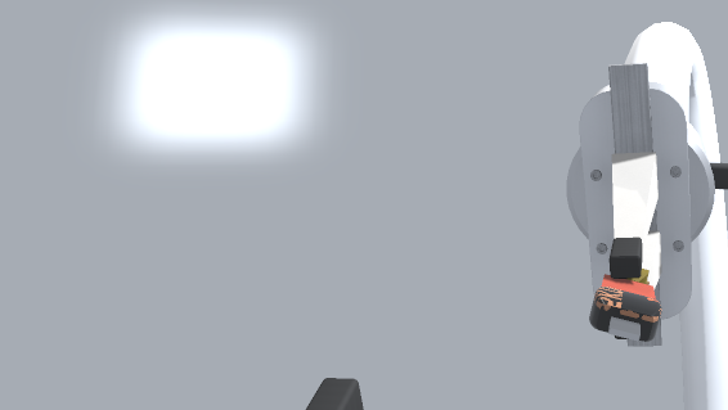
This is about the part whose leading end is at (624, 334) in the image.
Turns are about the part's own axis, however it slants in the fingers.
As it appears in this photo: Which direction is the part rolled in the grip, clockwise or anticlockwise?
Clockwise

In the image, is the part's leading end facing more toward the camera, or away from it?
Toward

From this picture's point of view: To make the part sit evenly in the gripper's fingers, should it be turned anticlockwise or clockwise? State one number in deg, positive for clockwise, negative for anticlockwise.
-17

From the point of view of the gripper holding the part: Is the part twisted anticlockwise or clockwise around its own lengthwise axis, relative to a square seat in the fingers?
Anticlockwise
